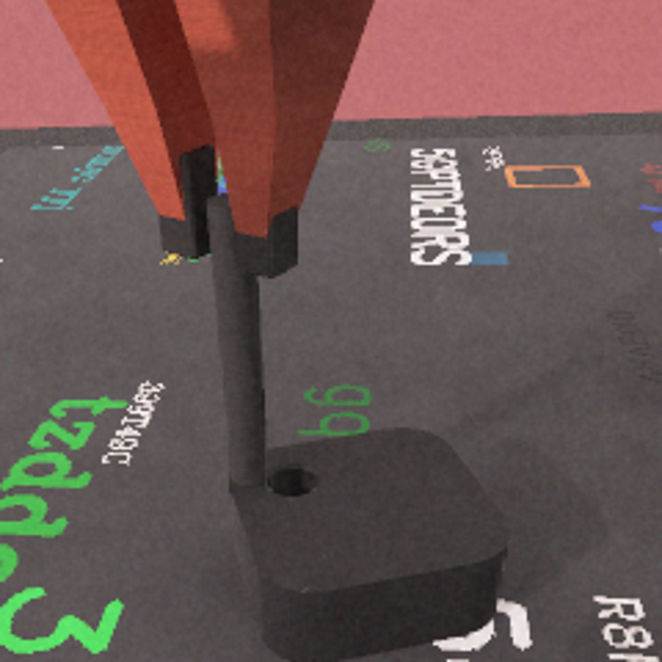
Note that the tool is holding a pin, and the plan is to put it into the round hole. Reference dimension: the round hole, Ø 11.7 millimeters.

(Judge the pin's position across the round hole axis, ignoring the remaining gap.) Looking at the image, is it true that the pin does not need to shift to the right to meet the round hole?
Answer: No
